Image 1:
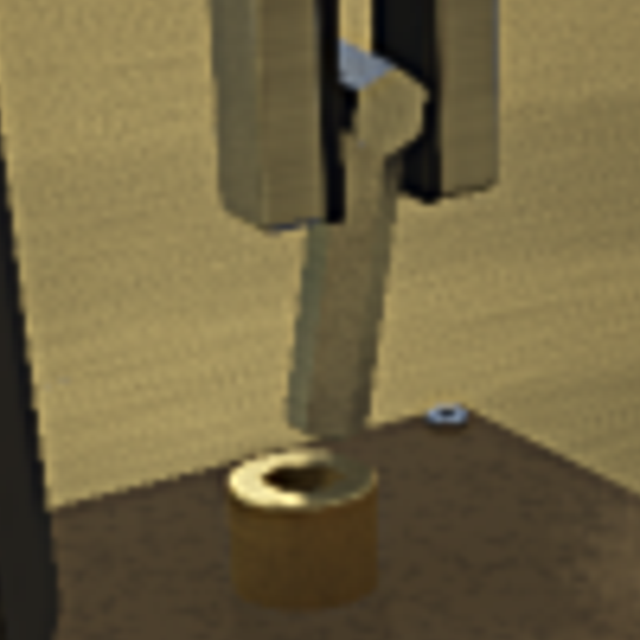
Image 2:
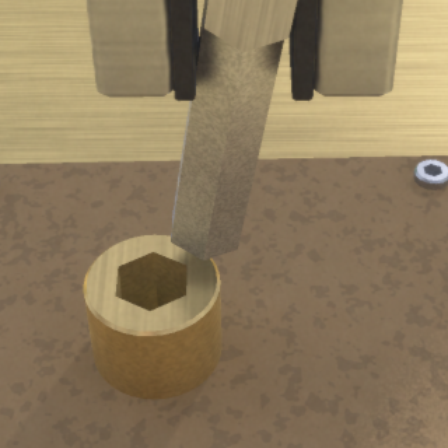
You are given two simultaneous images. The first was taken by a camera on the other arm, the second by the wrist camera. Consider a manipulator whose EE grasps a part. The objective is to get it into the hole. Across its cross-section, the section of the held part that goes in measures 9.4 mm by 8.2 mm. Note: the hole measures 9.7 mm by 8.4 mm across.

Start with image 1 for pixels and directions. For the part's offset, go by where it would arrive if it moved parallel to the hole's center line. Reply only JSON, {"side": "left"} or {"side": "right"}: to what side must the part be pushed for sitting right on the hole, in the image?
{"side": "left"}
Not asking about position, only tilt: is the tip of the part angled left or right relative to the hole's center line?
Left
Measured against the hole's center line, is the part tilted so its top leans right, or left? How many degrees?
Right, 9°
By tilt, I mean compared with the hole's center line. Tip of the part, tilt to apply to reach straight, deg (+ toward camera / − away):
-2°
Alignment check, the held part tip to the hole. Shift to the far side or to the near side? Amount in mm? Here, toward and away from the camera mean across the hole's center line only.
Near side, 7.6 mm
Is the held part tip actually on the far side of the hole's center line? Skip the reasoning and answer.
Yes
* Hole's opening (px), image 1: x=301, y=477
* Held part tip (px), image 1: x=325, y=429
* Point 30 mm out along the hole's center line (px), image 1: x=289, y=207
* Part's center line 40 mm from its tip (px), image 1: x=371, y=66
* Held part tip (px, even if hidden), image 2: x=204, y=234
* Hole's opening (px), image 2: x=151, y=280
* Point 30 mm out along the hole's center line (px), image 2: x=133, y=77
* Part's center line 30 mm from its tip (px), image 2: x=240, y=38
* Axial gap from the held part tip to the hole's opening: 2.6 mm
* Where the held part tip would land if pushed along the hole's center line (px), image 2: x=204, y=249
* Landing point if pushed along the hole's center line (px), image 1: x=326, y=451
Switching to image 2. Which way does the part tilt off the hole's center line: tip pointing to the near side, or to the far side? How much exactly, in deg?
Far side, 4°
